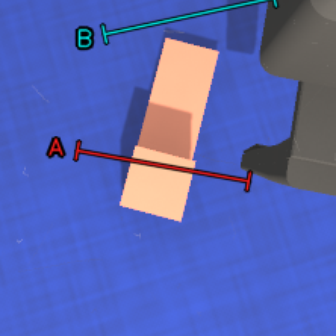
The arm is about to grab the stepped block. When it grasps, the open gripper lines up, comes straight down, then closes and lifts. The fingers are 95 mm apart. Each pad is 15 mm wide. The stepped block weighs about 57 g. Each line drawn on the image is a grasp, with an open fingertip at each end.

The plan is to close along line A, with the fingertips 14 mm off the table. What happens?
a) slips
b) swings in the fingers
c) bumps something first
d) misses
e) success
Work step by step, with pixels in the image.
Open fingertips: [77, 150] and [248, 181]
Way in: clear.
The fingers overlap it by 31 mm from their tips.
Width at the pads: 31 mm
Once gripped, the pads press on it head-on.
Weight: about 57 g
Center of mass: [163, 156], 4 mm horizontally from the middle of where it's gripped
The pads can hold that.
Answer: e
